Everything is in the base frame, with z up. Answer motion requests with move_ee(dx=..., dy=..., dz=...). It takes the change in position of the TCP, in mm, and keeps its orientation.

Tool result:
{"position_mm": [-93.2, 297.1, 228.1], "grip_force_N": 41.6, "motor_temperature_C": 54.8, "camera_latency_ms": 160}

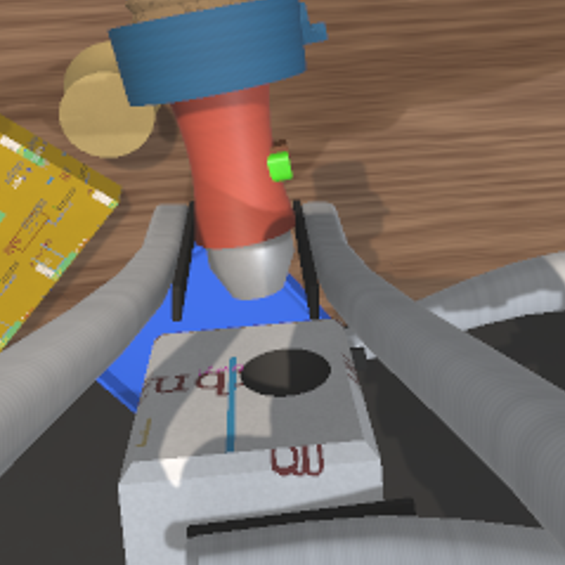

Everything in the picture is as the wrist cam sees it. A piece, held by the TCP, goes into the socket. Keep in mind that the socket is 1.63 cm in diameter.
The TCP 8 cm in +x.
move_ee(dx=80.0, dy=0.0, dz=0.0)
